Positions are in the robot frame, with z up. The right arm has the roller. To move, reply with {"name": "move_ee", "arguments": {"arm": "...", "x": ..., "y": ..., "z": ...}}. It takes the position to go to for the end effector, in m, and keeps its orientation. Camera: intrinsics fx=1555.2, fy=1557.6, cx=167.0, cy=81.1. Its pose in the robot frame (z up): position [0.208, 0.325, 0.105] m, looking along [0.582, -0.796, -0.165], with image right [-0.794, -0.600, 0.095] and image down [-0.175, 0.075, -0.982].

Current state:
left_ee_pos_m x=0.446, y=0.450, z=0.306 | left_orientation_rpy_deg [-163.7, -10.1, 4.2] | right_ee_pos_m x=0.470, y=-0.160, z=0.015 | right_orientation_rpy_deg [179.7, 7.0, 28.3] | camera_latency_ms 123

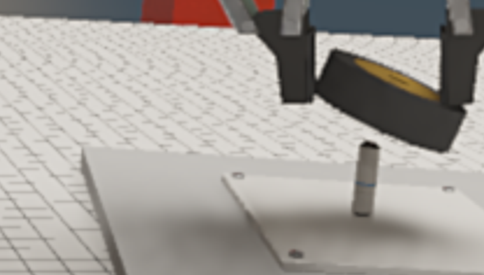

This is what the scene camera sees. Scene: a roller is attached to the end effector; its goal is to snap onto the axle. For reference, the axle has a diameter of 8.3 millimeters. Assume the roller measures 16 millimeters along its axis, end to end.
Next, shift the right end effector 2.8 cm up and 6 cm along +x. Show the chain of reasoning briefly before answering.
Now at x=0.470, y=-0.160, z=0.015
Move by x=0.060, y=0.000, z=0.028
x: 0.470 + 0.060 = 0.530
y: -0.160 + 0.000 = -0.160
z: 0.015 + 0.028 = 0.043
Answer: {"name": "move_ee", "arguments": {"arm": "right", "x": 0.530, "y": -0.160, "z": 0.043}}
